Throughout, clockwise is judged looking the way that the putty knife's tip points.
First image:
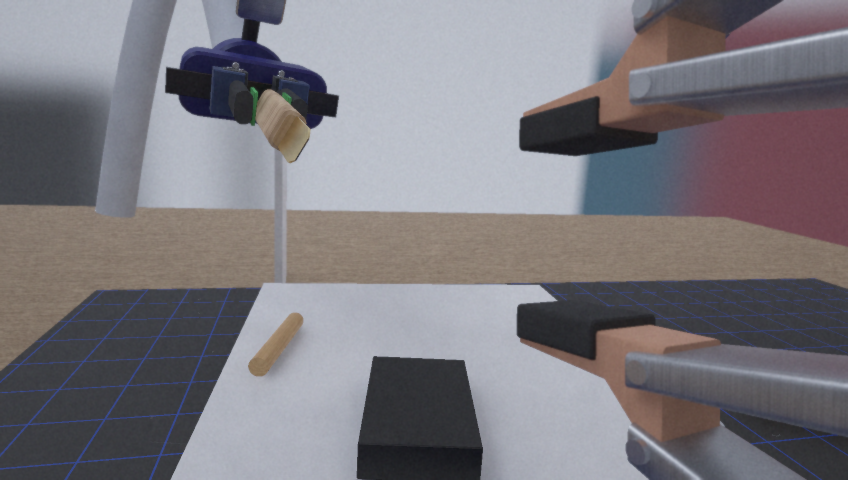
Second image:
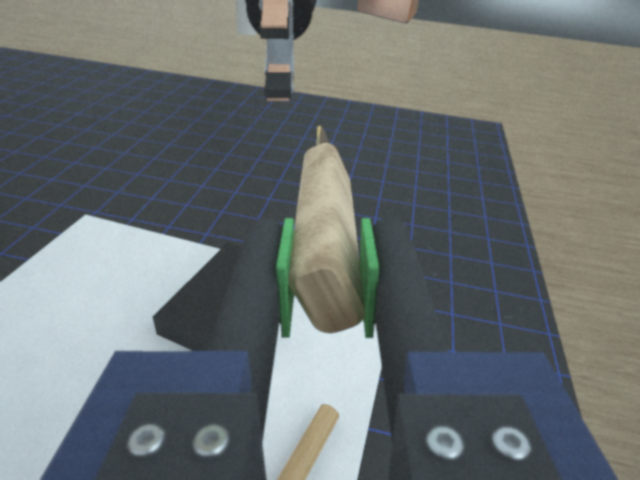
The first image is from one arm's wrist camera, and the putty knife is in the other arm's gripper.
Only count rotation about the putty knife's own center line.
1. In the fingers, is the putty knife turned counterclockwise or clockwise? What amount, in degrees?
24° counterclockwise

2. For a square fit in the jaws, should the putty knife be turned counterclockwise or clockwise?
Clockwise
